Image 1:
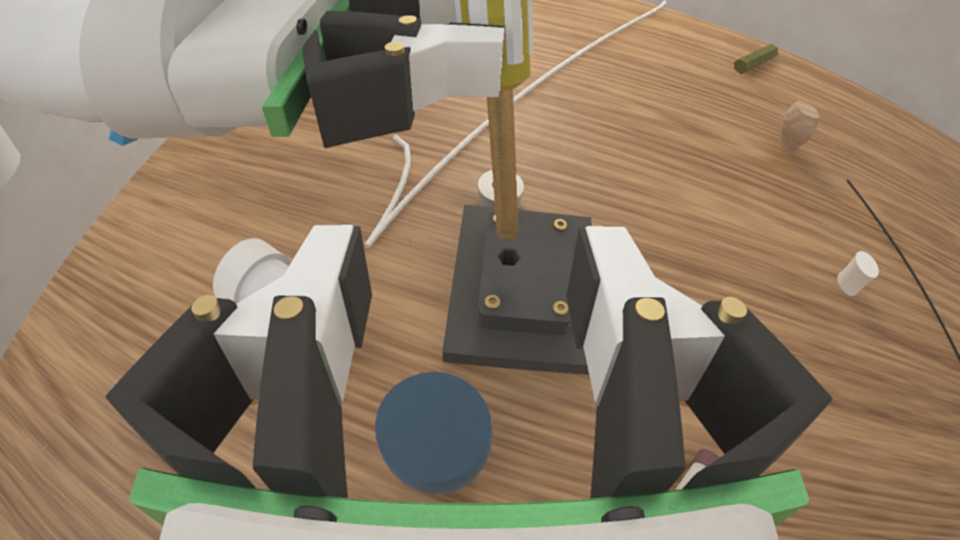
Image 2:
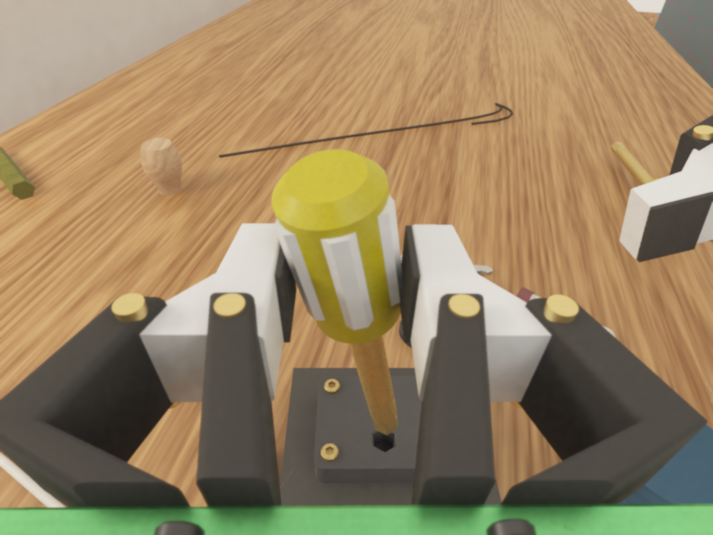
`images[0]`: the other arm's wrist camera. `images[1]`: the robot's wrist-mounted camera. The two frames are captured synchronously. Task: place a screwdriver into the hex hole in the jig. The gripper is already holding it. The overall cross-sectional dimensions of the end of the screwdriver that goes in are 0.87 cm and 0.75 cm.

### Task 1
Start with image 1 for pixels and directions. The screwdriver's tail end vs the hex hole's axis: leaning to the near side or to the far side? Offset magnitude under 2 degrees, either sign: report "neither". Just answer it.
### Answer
far side

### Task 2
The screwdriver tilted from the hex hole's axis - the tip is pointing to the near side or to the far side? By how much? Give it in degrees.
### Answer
9.1 degrees to the near side

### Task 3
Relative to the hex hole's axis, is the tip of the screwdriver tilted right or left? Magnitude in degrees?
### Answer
7.5 degrees right

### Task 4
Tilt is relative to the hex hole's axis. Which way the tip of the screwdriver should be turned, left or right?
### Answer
It should be turned to the left.

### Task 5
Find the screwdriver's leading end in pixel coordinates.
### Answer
(507, 235)

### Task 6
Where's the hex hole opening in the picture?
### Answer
(509, 257)

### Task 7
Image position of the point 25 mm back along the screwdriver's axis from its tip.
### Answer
(505, 184)

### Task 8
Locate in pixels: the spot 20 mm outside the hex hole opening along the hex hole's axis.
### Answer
(513, 226)

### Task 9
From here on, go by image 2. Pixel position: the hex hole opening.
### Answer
(384, 439)

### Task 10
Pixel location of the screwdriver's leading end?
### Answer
(386, 423)

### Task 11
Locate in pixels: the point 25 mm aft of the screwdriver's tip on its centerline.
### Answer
(378, 390)

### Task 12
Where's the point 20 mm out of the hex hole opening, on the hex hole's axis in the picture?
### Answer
(387, 409)

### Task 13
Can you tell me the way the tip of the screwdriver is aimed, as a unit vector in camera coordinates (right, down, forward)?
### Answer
[0.15, 0.65, 0.75]

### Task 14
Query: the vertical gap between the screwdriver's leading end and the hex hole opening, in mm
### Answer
14.2

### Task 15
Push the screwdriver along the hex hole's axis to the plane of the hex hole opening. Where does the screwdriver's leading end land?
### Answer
(384, 443)

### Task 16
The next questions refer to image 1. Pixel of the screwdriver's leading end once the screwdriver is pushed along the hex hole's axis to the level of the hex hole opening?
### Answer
(505, 256)

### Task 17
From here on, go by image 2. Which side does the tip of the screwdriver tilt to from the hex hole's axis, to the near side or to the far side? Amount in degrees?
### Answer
8.6 degrees to the far side
